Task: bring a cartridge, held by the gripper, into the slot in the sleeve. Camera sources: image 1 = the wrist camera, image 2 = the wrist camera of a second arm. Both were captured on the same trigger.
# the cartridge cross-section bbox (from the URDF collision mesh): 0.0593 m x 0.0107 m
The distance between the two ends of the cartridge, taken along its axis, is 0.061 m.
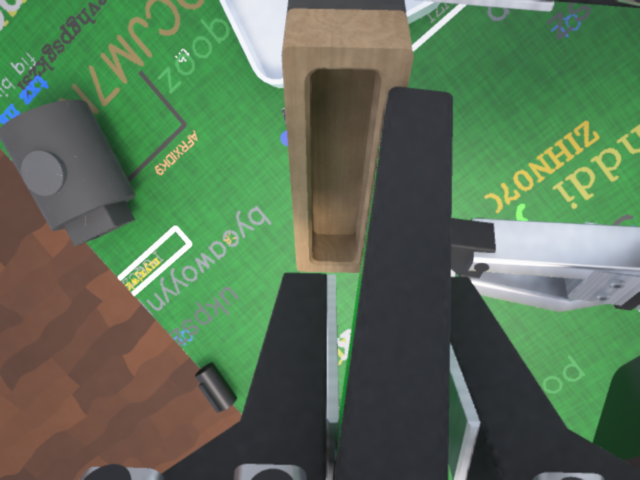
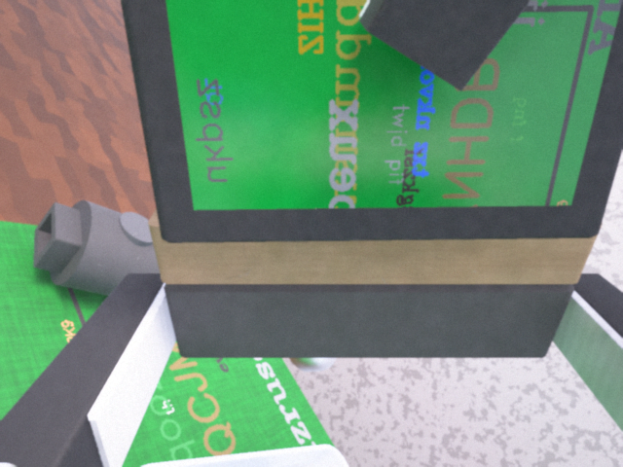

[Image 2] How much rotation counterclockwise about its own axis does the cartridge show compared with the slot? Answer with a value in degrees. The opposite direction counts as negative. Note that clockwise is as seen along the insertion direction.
0.0
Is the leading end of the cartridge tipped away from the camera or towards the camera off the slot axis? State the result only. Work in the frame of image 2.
towards
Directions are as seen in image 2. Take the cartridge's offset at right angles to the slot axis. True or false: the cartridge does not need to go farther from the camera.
False
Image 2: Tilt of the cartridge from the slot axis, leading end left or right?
right
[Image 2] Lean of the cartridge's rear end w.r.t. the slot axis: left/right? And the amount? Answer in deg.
left, 2.1 degrees
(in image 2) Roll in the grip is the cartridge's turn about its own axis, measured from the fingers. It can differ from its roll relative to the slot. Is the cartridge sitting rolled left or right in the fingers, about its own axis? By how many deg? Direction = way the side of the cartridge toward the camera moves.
right, 0.1 degrees
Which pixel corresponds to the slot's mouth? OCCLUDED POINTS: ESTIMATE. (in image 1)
[338, 193]
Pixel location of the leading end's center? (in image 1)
[395, 200]
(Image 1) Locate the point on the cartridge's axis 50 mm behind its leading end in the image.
[370, 444]
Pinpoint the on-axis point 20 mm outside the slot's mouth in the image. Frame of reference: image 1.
[338, 271]
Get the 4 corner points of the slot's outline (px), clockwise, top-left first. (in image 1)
[309, 71], [383, 73], [356, 264], [312, 263]
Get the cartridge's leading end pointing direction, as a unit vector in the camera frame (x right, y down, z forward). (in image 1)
[0.17, -0.82, 0.55]
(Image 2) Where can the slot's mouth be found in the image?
[368, 194]
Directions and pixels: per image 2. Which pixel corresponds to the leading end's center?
[374, 226]
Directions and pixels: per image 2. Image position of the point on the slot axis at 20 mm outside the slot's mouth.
[378, 72]
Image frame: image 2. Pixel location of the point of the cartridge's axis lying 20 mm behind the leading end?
[382, 80]
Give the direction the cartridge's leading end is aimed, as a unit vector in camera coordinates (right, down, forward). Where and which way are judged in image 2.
[0.01, 0.91, 0.41]
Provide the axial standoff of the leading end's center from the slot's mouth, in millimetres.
1 mm
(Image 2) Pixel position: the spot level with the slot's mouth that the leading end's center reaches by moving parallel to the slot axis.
[374, 233]
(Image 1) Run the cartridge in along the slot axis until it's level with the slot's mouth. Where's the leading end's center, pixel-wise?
[395, 195]
